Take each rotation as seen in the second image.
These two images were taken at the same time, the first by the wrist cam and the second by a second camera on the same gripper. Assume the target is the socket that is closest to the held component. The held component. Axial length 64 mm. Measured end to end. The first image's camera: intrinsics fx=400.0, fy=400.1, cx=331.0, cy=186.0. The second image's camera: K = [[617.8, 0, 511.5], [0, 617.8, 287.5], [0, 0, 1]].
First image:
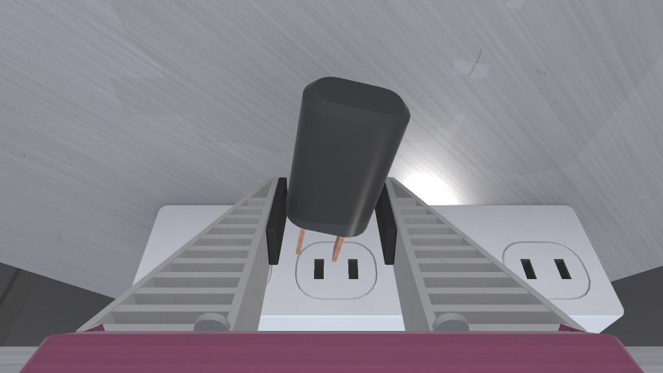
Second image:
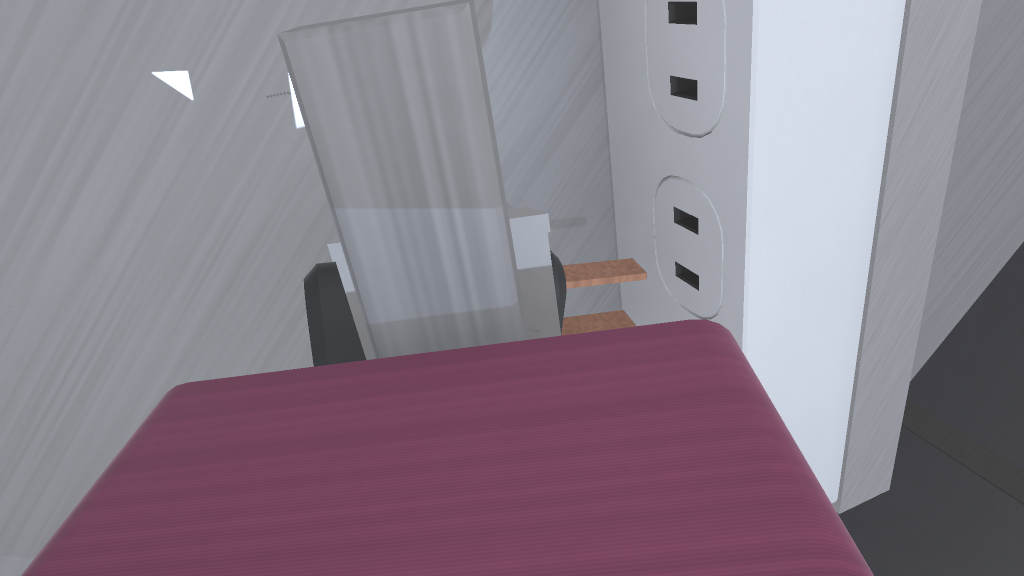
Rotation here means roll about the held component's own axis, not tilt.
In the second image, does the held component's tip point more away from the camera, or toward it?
Away
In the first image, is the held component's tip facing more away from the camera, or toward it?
Away
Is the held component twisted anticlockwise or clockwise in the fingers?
Clockwise
